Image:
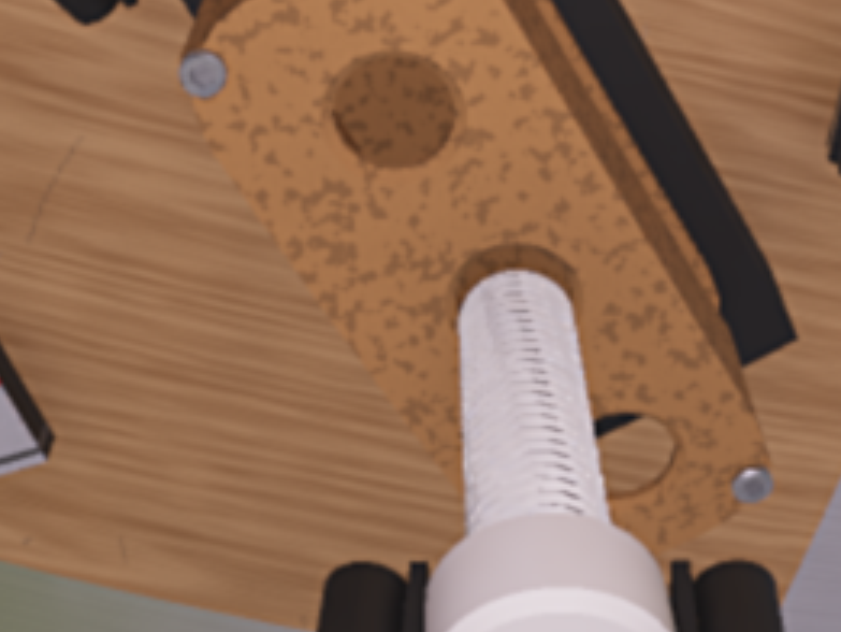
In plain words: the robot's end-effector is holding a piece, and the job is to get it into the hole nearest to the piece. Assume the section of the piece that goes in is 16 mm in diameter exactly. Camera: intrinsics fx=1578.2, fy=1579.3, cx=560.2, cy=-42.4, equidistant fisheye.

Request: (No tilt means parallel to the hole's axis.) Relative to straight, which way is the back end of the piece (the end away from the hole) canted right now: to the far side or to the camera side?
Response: Camera side

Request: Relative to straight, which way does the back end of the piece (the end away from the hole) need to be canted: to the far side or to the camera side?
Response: Far side

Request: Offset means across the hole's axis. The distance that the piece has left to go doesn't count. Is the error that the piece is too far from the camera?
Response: No

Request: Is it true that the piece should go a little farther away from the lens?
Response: Yes
